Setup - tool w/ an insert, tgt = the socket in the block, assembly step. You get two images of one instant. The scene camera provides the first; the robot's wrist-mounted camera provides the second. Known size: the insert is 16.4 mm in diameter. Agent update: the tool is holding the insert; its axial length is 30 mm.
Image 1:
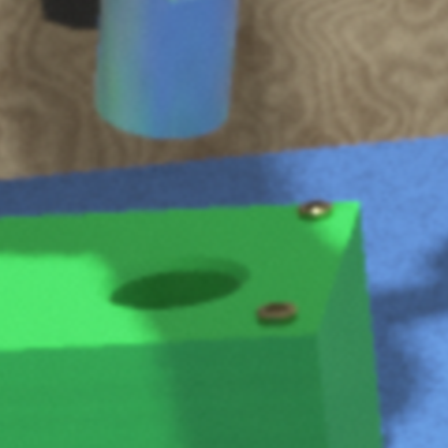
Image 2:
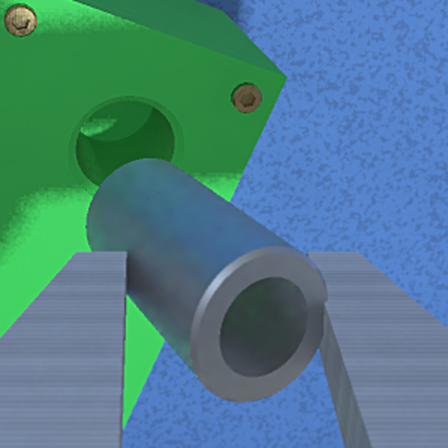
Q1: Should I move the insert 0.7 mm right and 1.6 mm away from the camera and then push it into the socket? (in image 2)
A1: No. Tilt the insert's tail end 16° left and 3° away from the camera, pivoting on its leading end. Then make that move, and push it straight in.
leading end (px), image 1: (161, 106)
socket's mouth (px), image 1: (173, 282)
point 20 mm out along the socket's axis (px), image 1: (155, 133)
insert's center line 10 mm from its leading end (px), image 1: (167, 35)
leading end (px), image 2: (142, 217)
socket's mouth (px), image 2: (126, 150)
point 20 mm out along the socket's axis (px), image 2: (147, 213)
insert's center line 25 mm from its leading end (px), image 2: (239, 304)
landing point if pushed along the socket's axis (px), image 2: (120, 143)
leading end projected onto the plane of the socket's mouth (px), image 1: (182, 277)
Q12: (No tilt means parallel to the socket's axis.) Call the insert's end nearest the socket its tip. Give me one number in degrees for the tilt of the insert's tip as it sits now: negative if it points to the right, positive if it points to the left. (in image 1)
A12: +10°
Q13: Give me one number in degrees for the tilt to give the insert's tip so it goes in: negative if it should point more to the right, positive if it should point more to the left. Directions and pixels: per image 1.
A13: -10°
